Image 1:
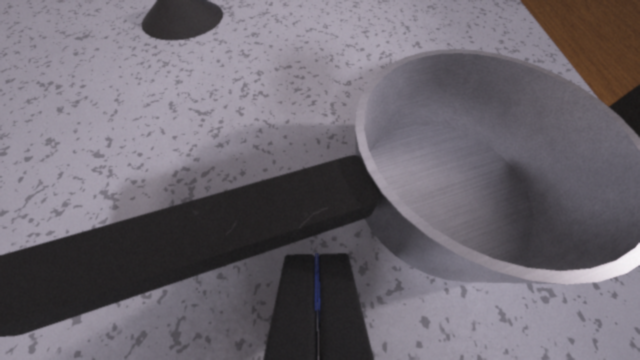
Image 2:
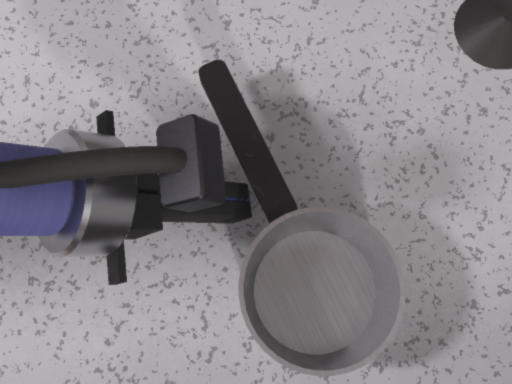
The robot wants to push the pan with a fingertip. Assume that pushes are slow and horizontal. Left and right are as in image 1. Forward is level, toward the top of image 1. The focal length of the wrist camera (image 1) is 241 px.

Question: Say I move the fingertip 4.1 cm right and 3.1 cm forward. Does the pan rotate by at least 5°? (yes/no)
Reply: no

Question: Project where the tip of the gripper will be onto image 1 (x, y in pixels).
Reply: (400, 210)

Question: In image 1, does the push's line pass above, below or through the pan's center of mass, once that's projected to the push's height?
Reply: Through it
